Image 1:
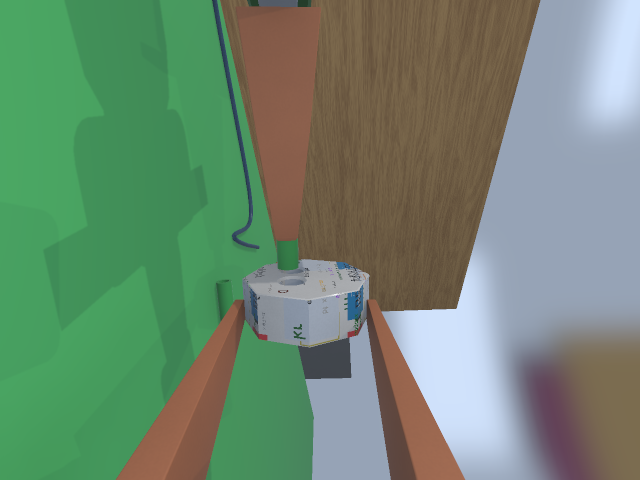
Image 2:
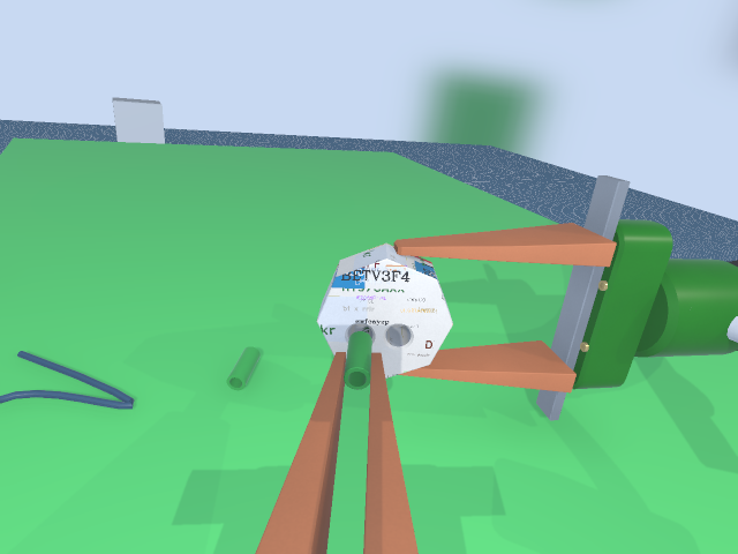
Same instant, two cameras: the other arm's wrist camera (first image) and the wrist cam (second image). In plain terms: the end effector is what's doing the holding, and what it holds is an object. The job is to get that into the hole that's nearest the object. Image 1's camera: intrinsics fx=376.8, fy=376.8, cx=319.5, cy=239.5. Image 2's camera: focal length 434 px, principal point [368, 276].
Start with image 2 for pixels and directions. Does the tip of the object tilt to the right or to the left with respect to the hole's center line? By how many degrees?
0°

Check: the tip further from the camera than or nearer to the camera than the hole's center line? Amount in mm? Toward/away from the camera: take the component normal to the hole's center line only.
Further, 1.9 mm

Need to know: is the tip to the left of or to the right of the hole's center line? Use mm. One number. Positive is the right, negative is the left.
0.3
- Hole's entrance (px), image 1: [292, 269]
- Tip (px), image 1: [288, 267]
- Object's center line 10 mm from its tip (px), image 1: [287, 247]
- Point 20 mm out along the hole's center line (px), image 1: [290, 230]
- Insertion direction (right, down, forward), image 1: [0.01, 0.98, 0.22]
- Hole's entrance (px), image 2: [360, 336]
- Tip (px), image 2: [360, 341]
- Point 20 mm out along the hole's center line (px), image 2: [357, 361]
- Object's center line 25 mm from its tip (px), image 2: [357, 375]
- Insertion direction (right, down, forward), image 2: [0.03, -0.39, 0.92]
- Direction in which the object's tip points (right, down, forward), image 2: [0.03, -0.39, 0.92]
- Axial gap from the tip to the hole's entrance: 1.4 mm
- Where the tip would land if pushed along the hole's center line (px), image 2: [360, 339]
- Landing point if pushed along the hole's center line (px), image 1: [288, 269]
